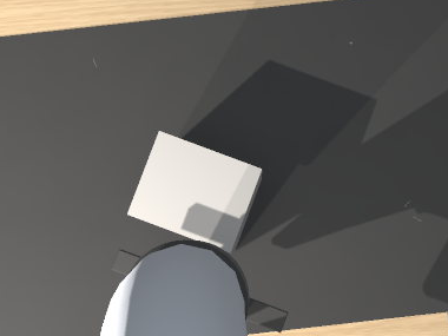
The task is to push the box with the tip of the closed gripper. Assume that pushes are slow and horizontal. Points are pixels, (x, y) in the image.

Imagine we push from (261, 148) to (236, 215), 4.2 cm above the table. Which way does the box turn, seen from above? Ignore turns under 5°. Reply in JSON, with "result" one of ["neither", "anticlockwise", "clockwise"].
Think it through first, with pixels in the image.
In the image, it goes mostly down.
The center of mass is at (199, 195).
The push's line passes right of the center of mass.
Pushing down, right of the center of mass, turns it clockwise.
Answer: {"result": "clockwise"}
